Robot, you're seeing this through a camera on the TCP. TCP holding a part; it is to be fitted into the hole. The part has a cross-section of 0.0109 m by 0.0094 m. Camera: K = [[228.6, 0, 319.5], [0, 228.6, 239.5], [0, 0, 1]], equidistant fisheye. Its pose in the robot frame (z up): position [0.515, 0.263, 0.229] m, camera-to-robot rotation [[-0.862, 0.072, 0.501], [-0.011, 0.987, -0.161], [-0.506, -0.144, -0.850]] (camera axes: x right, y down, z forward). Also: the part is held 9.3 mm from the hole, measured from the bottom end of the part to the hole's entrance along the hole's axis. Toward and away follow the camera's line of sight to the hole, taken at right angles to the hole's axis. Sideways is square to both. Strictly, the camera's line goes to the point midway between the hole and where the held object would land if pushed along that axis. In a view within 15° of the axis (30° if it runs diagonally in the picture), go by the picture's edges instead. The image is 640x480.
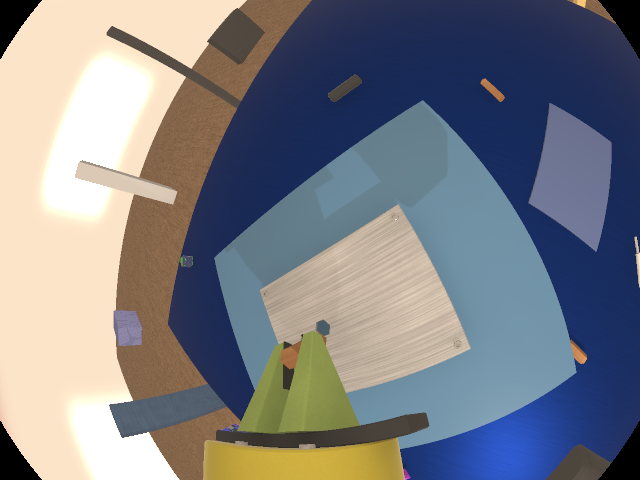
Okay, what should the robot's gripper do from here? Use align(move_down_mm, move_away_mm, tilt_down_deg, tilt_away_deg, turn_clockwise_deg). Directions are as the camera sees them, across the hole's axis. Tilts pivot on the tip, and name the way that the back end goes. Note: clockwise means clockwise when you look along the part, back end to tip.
align(-6.2, 0.0, -4, 9, 1)
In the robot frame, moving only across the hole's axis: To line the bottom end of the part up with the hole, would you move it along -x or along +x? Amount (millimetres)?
+x, 2.8 mm
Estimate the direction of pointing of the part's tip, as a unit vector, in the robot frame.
[0.16, 0.01, -0.99]
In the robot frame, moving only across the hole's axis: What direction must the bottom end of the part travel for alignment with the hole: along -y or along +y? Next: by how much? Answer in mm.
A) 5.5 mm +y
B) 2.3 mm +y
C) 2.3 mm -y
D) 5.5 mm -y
D
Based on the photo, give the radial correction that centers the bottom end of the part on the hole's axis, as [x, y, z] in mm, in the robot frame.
[2.8, -5.5, 0.0]
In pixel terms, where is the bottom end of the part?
(318,341)
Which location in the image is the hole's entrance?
(322,328)
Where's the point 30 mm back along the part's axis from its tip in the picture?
(293,356)
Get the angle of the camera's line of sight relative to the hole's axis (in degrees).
32°
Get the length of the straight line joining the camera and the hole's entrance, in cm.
14.1 cm
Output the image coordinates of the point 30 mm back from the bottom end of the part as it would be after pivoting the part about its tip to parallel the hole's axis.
(284,355)
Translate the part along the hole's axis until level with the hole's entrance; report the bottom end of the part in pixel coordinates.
(326,337)
